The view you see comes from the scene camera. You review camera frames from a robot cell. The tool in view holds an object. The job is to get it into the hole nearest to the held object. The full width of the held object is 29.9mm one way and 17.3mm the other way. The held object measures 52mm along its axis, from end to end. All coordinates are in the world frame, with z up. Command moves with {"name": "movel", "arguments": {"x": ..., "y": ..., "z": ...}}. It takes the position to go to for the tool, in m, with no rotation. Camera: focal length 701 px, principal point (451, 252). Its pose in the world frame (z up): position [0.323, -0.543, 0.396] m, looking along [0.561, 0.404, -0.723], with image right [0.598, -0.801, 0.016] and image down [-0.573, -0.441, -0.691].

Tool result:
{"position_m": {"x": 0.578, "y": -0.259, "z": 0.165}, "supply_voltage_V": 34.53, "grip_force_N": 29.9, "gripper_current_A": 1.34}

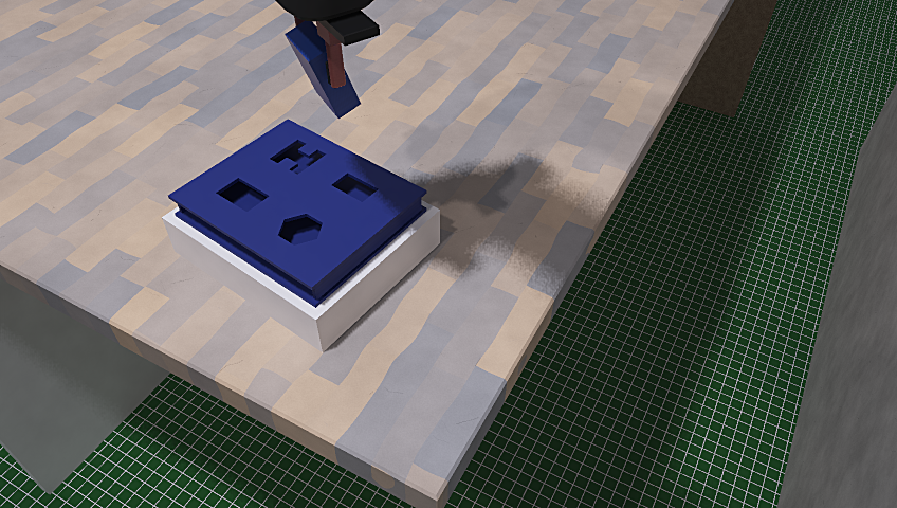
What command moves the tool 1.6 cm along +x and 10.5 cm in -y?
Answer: {"name": "movel", "arguments": {"x": 0.594, "y": -0.364, "z": 0.165}}
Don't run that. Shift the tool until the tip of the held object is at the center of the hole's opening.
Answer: {"name": "movel", "arguments": {"x": 0.585, "y": -0.257, "z": 0.083}}
